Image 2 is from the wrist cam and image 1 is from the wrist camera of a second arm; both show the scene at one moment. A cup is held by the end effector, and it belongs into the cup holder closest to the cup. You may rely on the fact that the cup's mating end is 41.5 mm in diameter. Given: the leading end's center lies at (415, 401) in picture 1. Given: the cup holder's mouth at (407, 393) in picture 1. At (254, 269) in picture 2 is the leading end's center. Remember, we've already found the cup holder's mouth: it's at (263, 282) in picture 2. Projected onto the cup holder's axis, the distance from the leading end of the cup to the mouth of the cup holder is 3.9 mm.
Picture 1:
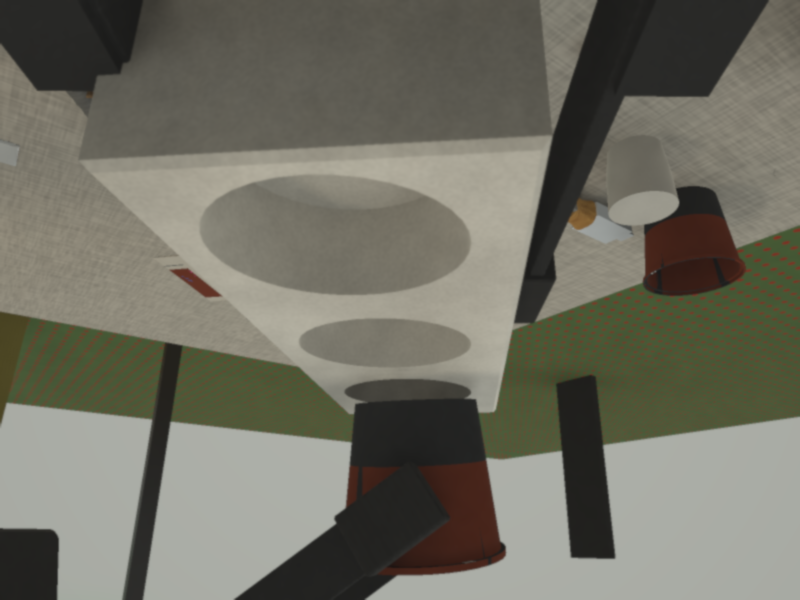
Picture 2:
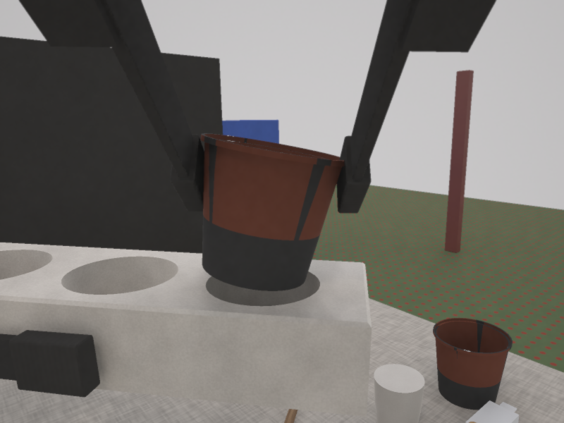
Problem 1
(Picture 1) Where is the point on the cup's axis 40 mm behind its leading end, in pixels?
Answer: (420, 524)
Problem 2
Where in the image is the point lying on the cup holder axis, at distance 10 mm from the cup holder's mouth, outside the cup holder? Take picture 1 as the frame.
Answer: (407, 421)
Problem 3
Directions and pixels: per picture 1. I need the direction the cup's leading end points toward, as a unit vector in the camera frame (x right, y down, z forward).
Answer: [-0.04, -0.98, 0.19]
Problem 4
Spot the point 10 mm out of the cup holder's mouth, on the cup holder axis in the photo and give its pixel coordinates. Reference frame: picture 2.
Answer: (263, 257)
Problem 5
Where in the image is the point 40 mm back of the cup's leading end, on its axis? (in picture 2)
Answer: (271, 170)
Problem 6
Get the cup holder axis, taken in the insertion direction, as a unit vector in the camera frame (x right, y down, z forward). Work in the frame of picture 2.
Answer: [-0.01, 0.98, 0.21]
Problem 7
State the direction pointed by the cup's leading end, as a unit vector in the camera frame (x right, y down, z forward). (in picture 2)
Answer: [-0.18, 0.96, 0.21]
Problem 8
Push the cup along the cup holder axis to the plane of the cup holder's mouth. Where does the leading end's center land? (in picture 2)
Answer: (254, 278)
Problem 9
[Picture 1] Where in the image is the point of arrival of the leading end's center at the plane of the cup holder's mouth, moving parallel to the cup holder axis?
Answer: (415, 390)
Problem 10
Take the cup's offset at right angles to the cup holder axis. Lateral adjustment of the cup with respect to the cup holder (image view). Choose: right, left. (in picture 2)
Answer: Right
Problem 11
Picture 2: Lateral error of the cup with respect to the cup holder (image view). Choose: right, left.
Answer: Left
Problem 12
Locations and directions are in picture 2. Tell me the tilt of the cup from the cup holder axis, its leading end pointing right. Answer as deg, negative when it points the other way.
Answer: -9
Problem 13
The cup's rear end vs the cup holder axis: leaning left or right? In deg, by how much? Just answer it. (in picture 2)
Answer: right, 9°
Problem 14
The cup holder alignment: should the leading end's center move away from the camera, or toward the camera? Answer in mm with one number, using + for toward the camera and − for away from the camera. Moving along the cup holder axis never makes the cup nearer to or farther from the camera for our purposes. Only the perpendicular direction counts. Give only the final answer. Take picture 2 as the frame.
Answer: 4.0
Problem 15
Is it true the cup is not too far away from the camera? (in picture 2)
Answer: No
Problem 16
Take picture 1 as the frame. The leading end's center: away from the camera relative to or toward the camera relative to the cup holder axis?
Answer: toward
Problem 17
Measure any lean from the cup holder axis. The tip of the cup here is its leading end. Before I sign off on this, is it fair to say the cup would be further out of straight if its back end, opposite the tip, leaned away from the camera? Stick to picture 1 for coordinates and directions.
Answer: Yes
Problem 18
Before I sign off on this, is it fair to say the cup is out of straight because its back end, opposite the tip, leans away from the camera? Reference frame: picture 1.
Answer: Yes
